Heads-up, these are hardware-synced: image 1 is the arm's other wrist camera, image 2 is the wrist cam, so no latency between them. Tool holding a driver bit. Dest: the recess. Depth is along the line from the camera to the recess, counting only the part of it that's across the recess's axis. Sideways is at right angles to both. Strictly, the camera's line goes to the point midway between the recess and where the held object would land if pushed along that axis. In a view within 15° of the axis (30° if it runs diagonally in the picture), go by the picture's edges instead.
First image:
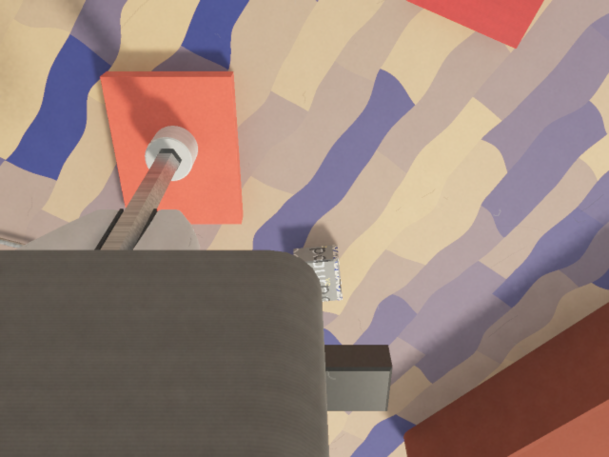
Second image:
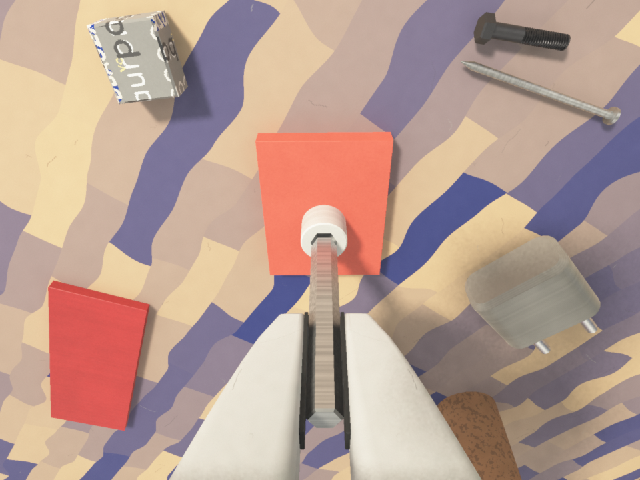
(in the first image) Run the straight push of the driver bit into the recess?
Yes. It's lined up and straight, so guide it straight in.
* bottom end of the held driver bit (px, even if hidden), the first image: [167, 162]
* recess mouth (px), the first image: [168, 160]
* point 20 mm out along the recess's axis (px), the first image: [152, 188]
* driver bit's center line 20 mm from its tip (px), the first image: [150, 192]
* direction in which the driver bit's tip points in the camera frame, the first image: [0.00, -0.51, 0.86]
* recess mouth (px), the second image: [324, 242]
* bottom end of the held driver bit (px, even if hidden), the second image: [324, 245]
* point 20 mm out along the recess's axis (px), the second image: [324, 287]
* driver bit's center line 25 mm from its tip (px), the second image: [324, 305]
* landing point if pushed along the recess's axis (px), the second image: [324, 242]
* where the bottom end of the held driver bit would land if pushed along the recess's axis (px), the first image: [168, 160]
